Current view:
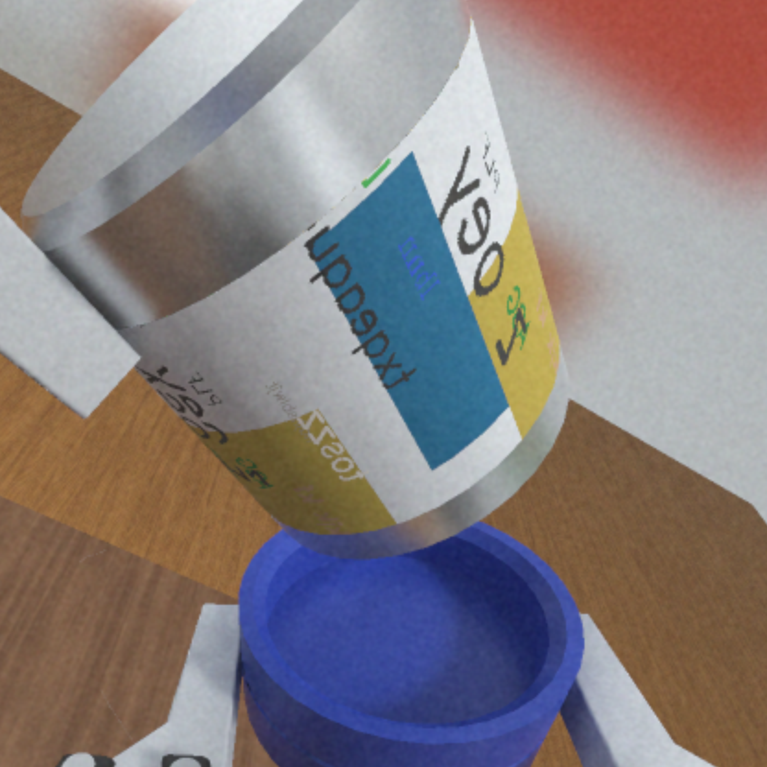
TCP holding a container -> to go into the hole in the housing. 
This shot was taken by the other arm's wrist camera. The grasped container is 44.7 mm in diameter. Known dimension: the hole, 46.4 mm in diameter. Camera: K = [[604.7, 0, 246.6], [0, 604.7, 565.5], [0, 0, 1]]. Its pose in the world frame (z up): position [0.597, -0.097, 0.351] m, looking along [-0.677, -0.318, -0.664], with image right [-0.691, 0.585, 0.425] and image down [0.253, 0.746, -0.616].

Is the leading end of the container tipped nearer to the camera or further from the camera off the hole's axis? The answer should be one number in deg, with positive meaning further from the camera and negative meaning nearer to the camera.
20

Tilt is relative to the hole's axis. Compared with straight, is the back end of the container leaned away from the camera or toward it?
Toward the camera

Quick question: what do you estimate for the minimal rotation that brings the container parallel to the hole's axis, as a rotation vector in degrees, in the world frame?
[-14, -28, -7]

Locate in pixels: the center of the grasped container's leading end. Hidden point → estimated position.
(404,438)

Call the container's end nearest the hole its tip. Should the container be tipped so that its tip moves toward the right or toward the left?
Its tip should move toward the left.

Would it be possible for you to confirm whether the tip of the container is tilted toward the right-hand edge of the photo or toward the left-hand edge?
It is tilted toward the right-hand edge.

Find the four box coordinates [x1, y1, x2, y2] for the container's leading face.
[286, 336, 553, 554]

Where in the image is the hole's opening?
(403,598)

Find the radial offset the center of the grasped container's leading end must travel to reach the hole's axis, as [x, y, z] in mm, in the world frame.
[4.0, 6.6, 1.5]

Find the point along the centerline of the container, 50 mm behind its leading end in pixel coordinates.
(204,91)

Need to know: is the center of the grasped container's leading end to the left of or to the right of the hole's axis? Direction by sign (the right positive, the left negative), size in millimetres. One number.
-3.8

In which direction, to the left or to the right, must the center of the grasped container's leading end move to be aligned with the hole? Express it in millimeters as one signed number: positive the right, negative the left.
3.8

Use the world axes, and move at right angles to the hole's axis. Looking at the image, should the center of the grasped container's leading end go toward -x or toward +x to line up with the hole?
+x

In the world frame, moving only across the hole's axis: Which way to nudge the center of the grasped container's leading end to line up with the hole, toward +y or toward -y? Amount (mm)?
+y, 6.6 mm

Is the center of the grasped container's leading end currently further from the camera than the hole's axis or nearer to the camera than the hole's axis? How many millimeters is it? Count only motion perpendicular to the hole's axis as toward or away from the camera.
Further, 6.9 mm

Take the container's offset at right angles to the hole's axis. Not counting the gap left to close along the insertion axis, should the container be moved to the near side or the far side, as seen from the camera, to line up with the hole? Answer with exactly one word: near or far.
near

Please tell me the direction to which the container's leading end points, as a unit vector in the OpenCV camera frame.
[0.55, 0.51, 0.66]

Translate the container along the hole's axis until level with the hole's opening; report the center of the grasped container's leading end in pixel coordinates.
(384,568)
